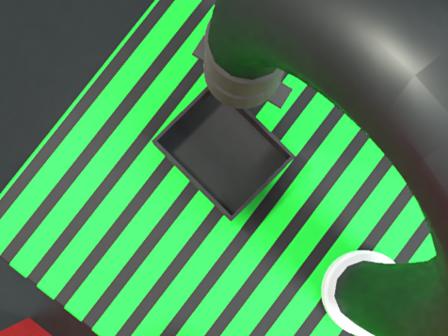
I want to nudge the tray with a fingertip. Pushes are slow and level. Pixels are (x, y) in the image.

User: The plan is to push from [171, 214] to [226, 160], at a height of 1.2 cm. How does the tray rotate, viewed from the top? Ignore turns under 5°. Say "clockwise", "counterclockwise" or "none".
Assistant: counterclockwise
